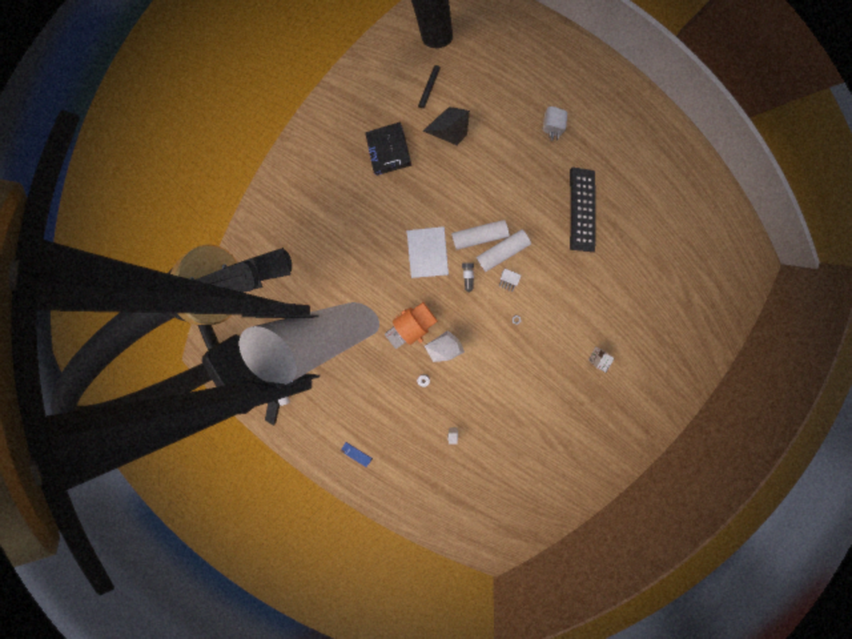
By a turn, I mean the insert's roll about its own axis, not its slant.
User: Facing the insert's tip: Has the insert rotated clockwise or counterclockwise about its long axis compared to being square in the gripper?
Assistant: Counterclockwise
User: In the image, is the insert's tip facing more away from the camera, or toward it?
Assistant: Away
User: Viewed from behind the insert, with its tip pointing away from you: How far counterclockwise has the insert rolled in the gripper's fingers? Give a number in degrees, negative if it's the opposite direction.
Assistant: -21
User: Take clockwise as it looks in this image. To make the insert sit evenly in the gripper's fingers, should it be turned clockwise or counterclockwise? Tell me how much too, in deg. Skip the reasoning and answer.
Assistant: Counterclockwise, 21°
